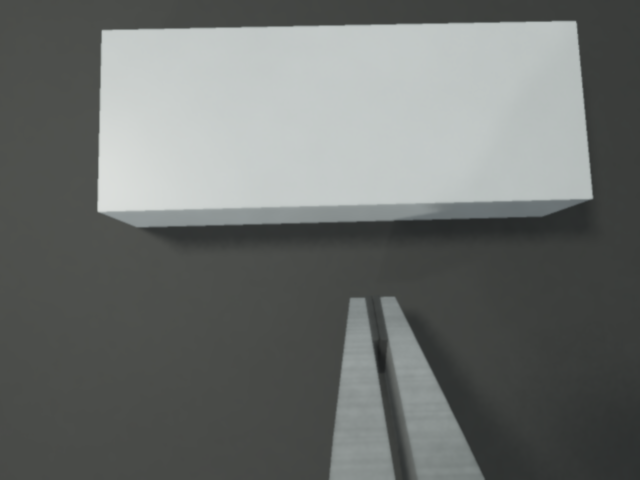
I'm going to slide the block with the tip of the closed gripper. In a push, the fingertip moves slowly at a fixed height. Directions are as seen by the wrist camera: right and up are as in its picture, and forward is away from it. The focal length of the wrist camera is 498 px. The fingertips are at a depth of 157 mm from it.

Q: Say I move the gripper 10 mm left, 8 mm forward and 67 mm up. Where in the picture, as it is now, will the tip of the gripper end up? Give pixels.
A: (338, 104)

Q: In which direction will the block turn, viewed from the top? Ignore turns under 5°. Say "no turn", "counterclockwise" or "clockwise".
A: no turn

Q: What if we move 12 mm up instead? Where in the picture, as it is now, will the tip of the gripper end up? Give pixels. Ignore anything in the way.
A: (370, 274)

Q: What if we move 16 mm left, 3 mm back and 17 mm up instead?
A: (319, 259)

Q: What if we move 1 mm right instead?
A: (375, 312)
